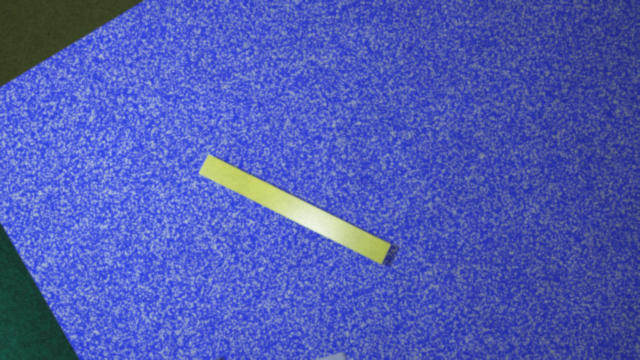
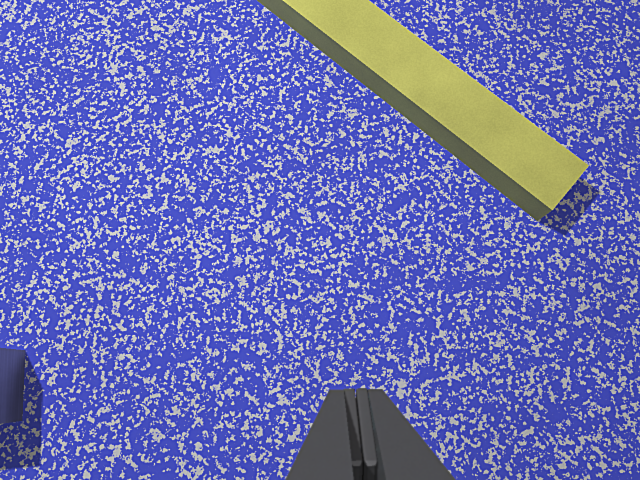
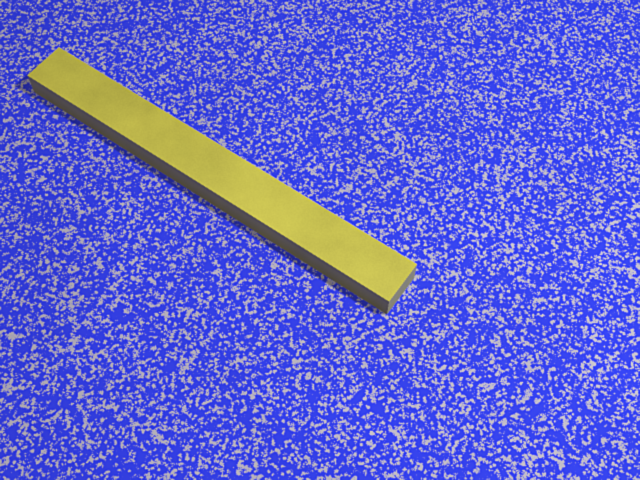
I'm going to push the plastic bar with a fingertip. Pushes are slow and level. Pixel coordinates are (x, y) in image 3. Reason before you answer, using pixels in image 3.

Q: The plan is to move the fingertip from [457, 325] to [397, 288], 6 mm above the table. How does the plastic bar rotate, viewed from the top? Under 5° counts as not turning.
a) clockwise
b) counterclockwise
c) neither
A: Center of mass: [212, 172]
The line of the push goes through the center of mass.
That leaves almost no lever to turn it.
Answer: c
